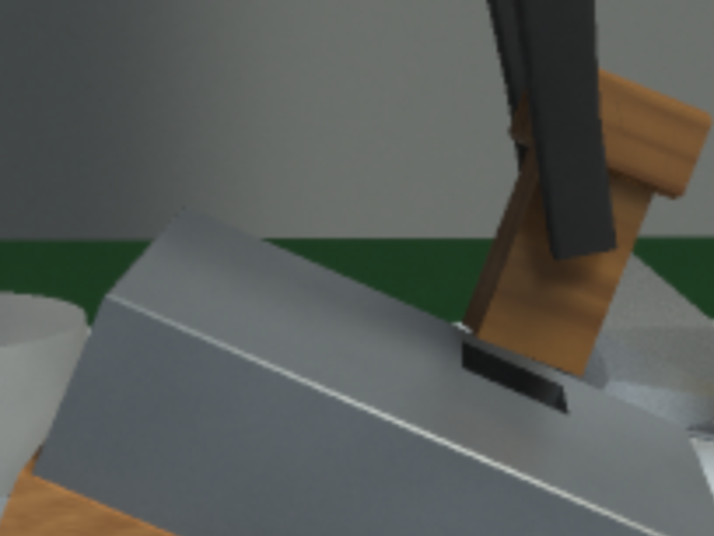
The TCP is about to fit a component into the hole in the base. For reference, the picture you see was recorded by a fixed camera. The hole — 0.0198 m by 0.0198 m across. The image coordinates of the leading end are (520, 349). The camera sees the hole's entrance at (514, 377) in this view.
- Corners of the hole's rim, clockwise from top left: (461, 340), (563, 386), (569, 415), (461, 368)
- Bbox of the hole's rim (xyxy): [461, 340, 569, 415]
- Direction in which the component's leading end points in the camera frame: [-0.36, 0.93, 0.12]
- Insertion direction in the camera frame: [-0.42, 0.88, 0.25]
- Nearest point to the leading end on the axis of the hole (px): (525, 353)
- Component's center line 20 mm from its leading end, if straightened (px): (569, 245)
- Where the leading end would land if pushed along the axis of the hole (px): (509, 373)
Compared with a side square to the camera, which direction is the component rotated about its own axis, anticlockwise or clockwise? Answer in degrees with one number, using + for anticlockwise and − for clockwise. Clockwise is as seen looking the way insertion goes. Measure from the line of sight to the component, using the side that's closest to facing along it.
12
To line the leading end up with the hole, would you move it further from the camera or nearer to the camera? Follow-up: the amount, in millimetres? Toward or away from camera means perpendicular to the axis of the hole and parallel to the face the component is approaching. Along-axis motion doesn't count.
Hard to tell from this view: somewhere between 5.0 mm nearer and 7.0 mm further. I'd look again from closer, or from another side.
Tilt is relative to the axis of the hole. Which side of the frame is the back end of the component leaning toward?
Left
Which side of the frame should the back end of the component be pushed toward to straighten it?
Right
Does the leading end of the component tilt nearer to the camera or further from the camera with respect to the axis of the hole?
Nearer
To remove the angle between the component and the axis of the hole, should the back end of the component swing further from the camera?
No
